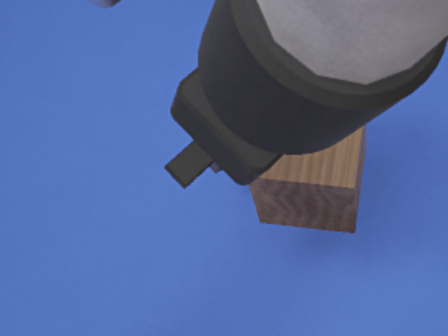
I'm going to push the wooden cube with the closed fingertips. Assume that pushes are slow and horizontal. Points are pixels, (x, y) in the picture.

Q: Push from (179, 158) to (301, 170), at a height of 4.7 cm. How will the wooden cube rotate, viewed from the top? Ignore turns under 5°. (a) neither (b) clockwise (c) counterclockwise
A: c
